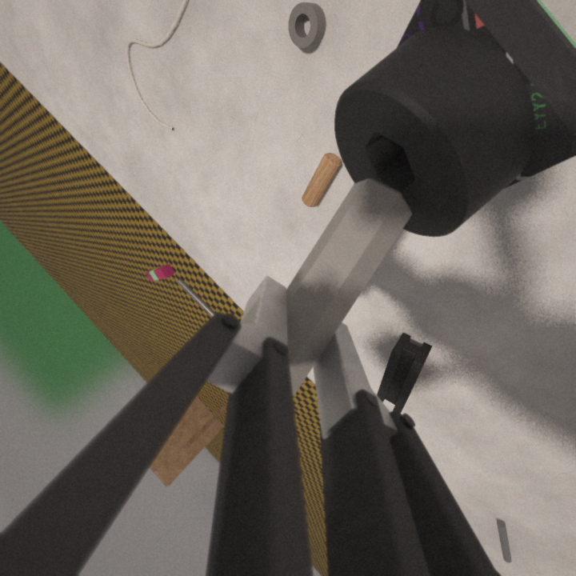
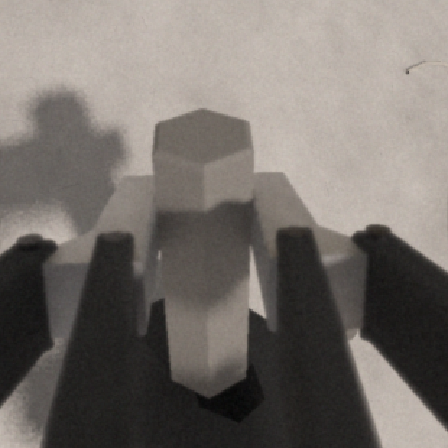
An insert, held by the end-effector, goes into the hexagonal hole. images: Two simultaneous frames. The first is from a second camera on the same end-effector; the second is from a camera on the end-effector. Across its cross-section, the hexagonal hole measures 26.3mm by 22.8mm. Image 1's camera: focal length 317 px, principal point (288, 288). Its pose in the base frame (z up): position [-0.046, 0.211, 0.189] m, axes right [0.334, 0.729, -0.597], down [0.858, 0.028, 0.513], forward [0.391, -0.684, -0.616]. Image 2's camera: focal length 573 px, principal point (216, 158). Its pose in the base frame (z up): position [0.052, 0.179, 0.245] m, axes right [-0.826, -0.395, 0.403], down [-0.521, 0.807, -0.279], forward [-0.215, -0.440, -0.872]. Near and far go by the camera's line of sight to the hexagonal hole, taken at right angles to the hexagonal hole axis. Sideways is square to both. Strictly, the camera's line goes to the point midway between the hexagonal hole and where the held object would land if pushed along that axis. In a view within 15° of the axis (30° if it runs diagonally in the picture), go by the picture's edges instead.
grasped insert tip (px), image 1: (384, 195)
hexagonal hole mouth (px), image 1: (388, 163)
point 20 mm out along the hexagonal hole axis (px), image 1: (349, 196)
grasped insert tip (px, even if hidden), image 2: (208, 362)
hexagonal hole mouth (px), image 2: (227, 383)
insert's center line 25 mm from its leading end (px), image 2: (207, 308)
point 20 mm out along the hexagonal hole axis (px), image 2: (248, 345)
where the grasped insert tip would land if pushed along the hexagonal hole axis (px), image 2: (200, 376)
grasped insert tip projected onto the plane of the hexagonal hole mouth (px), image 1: (399, 183)
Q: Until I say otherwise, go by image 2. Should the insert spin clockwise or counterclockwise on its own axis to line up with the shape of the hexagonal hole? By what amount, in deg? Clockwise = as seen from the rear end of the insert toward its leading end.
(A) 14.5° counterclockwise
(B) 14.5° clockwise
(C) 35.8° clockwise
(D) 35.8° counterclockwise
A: A
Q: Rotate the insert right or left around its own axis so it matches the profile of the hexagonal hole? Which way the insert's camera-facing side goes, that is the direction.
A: right
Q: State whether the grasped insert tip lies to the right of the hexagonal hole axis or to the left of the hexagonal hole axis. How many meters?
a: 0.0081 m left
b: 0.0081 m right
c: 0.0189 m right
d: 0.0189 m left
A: a
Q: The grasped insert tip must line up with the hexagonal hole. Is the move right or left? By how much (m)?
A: 0.0081 m right
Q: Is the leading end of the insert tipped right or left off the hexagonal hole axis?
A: right
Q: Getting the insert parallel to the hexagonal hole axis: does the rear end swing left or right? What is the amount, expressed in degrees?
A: 16.1° right
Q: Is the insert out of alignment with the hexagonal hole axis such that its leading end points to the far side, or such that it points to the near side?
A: far side
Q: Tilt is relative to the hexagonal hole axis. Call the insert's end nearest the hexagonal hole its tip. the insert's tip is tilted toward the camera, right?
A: no
